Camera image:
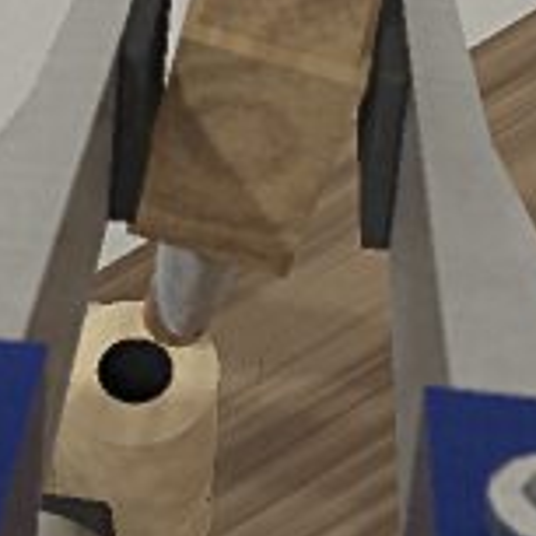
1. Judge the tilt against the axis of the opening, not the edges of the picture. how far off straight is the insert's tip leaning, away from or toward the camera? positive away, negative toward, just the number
+10°

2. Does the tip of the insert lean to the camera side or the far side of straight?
It leans to the far side, by 10°.

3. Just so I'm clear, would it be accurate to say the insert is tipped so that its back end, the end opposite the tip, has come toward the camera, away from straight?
Yes

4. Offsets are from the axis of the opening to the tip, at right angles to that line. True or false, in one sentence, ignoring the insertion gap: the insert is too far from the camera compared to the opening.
True, it is too far from the camera.

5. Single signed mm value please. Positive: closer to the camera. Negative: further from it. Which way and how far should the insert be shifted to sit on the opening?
2.4

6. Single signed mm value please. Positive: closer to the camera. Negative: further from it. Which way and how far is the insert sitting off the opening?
-2.4

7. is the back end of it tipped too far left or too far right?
right

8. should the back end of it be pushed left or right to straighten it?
left

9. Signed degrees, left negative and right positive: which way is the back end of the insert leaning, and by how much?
+8°

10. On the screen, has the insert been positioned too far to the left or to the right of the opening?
It has been positioned too far to the right.

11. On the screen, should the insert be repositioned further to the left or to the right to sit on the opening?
It should be repositioned further to the left.

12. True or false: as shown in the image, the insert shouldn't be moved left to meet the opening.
False
